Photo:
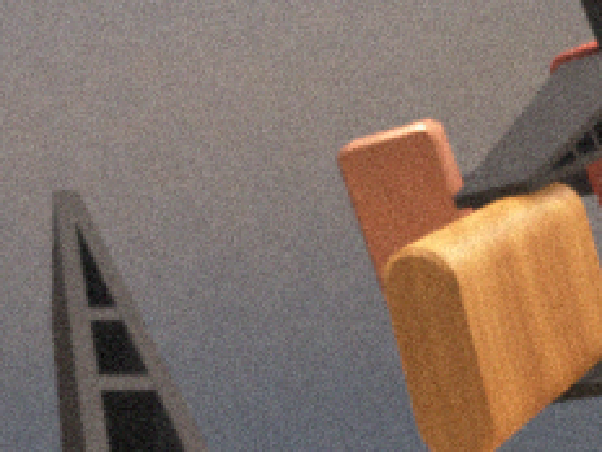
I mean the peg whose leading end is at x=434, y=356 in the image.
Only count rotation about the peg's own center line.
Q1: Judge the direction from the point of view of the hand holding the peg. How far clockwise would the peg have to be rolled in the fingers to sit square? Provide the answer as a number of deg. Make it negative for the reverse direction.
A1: 6
